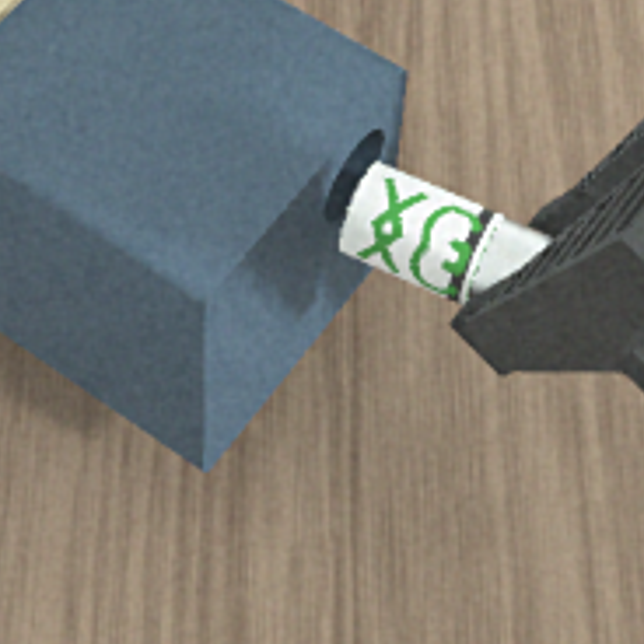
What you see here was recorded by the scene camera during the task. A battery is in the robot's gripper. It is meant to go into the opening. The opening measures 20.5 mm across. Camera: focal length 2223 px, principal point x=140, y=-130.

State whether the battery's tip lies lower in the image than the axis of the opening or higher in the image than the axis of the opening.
Lower
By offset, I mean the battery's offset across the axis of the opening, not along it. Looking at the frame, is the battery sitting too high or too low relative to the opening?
Too low
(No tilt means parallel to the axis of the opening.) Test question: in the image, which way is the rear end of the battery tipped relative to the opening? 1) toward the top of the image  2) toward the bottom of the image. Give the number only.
1
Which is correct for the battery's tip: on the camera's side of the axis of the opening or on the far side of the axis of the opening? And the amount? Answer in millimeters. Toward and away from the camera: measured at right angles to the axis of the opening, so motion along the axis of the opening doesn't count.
Hard to tell from this view: probably between 7.0 mm to the camera's side and 3.0 mm to the far side. I'd look again from closer, or from another side.
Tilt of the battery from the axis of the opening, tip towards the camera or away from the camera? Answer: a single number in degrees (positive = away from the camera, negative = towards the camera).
-6
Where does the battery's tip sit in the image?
x=357, y=205
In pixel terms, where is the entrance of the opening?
x=354, y=175
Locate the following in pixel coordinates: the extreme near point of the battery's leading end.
x=350, y=201
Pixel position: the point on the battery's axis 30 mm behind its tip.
x=505, y=270
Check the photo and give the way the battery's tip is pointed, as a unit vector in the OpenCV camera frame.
[-0.88, -0.35, 0.32]
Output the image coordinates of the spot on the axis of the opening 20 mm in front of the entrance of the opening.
x=443, y=228
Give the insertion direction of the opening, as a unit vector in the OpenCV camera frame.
[-0.79, -0.44, 0.42]
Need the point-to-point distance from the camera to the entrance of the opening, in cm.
43.2 cm
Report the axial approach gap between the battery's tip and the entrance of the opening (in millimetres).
4.1 mm
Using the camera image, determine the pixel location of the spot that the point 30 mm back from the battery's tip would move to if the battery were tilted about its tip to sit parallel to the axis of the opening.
x=493, y=288
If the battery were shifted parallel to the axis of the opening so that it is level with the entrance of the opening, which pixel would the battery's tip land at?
x=339, y=195
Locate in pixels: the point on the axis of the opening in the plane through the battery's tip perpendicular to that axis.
x=372, y=186
